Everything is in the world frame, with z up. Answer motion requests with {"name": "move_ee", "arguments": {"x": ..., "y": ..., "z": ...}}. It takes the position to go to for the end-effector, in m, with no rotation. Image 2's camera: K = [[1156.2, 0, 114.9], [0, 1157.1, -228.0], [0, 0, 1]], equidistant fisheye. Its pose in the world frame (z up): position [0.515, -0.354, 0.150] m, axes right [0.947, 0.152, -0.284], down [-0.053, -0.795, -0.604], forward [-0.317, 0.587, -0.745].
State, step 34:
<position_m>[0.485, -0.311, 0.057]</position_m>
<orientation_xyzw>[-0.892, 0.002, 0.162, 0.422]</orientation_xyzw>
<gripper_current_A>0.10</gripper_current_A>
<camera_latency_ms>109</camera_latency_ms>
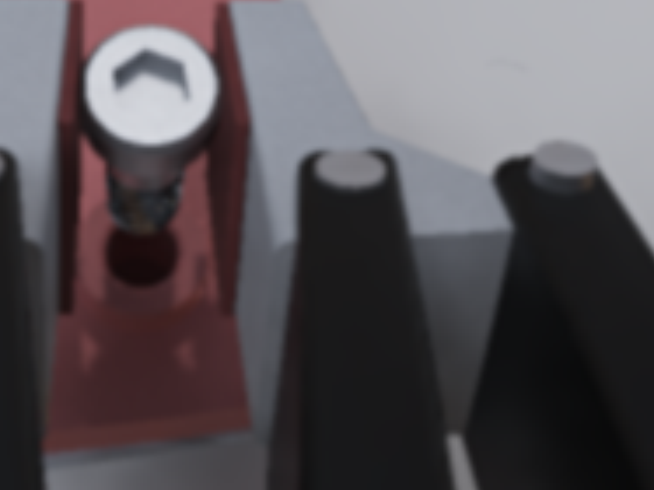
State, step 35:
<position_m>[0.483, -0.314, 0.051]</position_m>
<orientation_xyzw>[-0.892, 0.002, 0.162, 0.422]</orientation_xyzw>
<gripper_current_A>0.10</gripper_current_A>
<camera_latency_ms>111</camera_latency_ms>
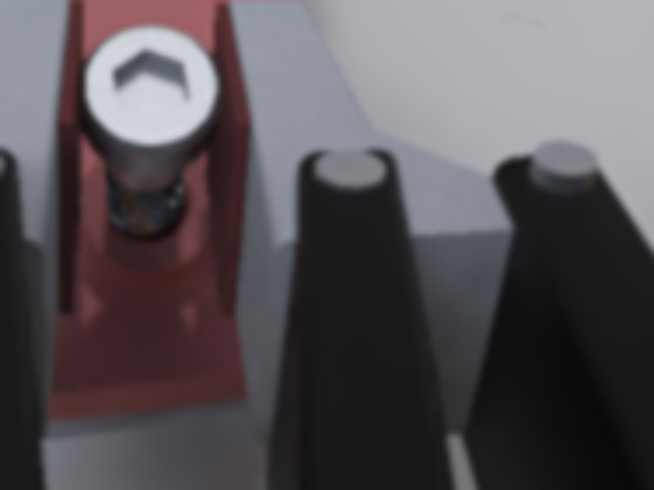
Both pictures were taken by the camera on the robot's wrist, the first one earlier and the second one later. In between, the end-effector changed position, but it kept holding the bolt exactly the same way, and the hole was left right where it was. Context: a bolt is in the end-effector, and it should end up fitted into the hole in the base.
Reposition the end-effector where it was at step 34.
{"name": "move_ee", "arguments": {"x": 0.485, "y": -0.311, "z": 0.057}}
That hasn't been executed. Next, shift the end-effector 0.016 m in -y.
{"name": "move_ee", "arguments": {"x": 0.483, "y": -0.330, "z": 0.051}}
